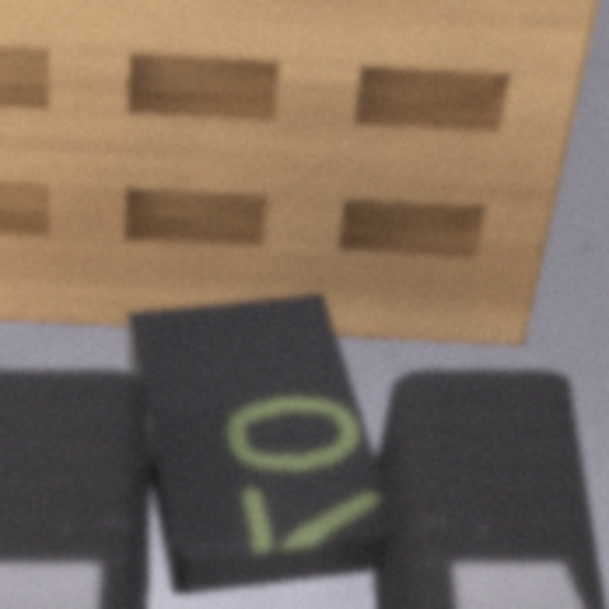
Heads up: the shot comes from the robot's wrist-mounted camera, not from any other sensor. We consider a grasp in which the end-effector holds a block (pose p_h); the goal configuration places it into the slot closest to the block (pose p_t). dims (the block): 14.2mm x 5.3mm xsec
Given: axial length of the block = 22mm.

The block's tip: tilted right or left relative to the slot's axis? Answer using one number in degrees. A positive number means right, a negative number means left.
-9.2
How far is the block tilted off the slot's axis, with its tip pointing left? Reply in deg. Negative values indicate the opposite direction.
9.2
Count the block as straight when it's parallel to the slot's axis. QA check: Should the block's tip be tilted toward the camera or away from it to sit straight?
The tip should be tilted 16.1° away from the camera.
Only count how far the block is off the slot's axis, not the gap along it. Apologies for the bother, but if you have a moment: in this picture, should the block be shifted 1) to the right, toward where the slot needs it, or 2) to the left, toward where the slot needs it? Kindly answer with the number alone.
2
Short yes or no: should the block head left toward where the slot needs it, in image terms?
Yes
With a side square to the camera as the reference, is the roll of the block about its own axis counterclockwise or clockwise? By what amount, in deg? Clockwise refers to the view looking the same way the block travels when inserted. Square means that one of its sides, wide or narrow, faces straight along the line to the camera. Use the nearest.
clockwise, 12.5°
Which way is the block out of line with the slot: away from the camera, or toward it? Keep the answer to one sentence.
It is out of line away from the camera.
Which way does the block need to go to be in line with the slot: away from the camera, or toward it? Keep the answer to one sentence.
It needs to go toward the camera.
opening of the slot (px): (203, 87)
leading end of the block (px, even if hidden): (222, 322)
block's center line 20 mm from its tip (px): (277, 537)
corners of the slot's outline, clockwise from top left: (129, 53), (280, 61), (275, 120), (127, 113)
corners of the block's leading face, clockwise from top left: (136, 311), (309, 294), (304, 332), (137, 349)
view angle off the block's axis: 45.3°
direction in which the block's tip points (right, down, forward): [-0.16, -0.78, 0.60]
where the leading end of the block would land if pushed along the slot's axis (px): (216, 99)
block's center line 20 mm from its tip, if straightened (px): (226, 477)
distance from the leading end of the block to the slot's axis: 1.8 mm
